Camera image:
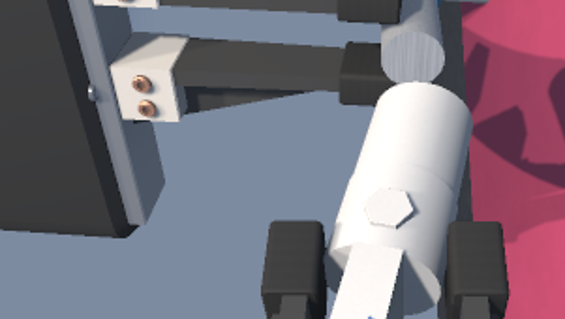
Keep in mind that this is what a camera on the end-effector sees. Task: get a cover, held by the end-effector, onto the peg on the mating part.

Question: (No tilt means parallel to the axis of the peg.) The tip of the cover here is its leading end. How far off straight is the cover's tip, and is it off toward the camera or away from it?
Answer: 8°, toward the camera
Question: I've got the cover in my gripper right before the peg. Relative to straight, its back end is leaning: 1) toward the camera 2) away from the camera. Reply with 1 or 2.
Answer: 2
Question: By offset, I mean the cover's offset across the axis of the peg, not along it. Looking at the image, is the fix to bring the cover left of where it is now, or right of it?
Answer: The fix is to bring it left.
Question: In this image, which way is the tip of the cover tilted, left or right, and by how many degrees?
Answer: Right, 14 degrees
